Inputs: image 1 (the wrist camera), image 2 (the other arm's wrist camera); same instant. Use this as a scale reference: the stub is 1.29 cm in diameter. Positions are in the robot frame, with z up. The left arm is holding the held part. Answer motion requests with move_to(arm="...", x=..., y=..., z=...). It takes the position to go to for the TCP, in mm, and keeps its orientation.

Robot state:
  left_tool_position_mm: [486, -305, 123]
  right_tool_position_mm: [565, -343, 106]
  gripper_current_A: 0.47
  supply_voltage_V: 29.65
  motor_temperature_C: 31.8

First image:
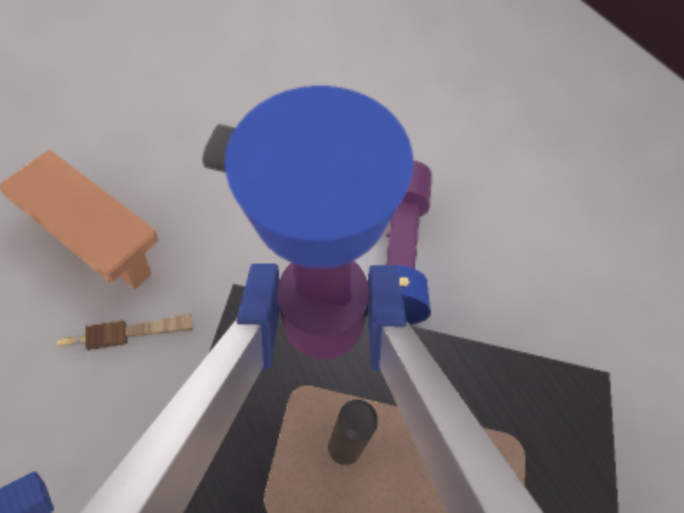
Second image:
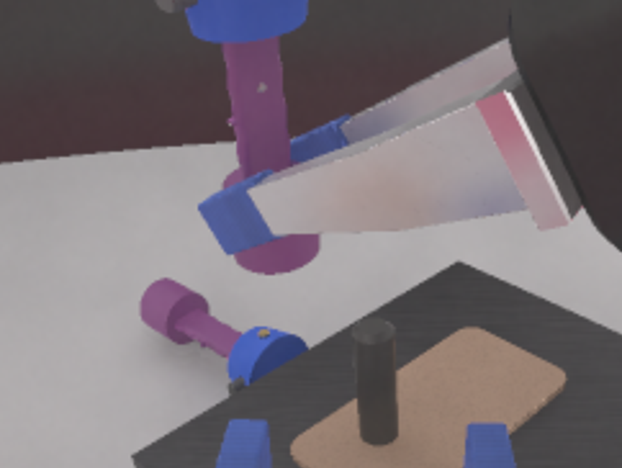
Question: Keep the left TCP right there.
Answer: move_to(arm="left", x=486, y=-305, z=123)
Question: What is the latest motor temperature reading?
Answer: 31.8 C
